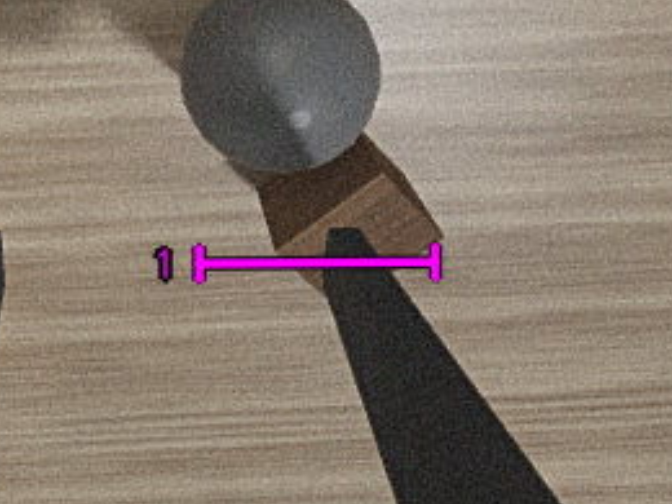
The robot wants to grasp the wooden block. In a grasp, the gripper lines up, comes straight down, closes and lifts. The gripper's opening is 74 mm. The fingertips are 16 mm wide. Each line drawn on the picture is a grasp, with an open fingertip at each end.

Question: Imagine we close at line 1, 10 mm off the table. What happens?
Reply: It slips out as the fingers close.
